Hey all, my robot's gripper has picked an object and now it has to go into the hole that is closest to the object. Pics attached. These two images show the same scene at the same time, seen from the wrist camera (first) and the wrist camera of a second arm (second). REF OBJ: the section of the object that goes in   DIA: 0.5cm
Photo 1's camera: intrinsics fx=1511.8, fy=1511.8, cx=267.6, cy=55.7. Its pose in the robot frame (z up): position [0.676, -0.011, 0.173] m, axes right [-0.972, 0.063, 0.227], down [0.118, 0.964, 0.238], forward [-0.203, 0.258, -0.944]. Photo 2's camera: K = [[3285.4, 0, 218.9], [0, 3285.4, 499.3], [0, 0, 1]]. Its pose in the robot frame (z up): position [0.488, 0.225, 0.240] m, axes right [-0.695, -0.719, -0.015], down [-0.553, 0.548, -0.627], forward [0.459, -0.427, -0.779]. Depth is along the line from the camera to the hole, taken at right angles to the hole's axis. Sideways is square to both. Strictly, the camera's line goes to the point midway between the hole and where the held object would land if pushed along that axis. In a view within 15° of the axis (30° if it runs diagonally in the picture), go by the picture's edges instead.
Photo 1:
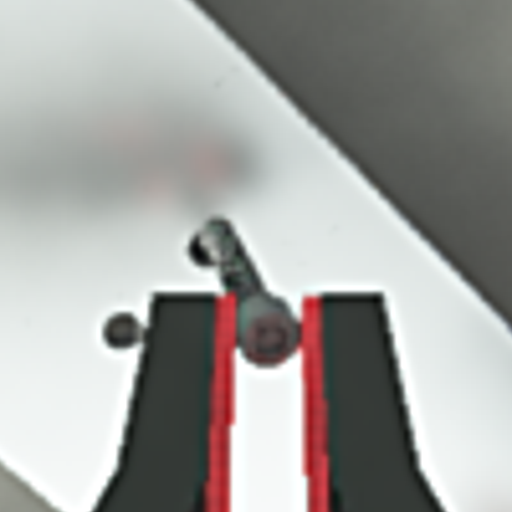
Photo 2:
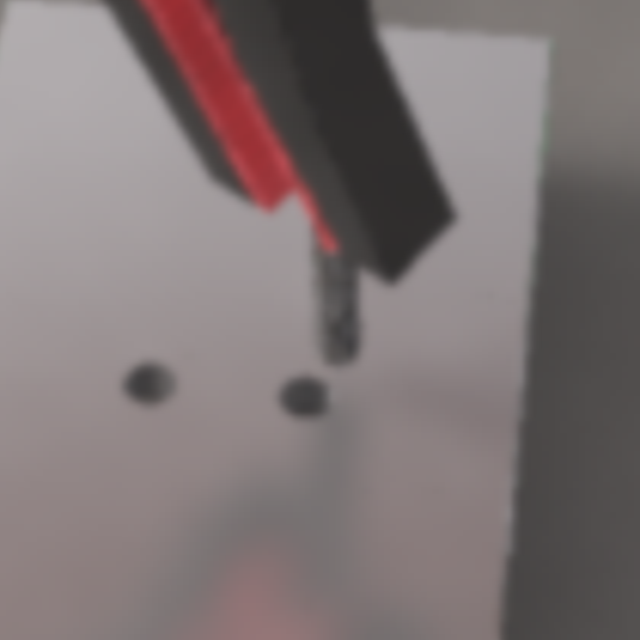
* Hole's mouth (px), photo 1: [208, 249]
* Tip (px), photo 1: [216, 233]
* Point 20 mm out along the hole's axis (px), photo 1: [238, 306]
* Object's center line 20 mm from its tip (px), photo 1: [248, 296]
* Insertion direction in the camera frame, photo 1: [-0.23, -0.24, 0.94]
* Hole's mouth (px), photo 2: [306, 397]
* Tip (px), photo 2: [337, 350]
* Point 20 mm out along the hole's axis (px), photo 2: [307, 265]
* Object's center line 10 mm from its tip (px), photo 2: [336, 286]
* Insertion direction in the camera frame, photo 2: [0.02, 0.63, 0.78]
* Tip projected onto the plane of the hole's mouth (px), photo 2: [337, 379]
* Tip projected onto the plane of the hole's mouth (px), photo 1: [210, 221]

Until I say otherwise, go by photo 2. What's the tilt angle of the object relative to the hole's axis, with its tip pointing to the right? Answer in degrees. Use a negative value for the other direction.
2

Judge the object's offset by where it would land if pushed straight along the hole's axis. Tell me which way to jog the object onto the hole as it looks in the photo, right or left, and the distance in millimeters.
Left, 3 millimeters

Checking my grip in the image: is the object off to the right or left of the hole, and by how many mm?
Right, 3 mm

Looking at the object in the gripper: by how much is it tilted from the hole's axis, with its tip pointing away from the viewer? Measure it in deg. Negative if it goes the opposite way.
1

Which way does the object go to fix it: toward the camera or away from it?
Toward the camera, 2 mm.
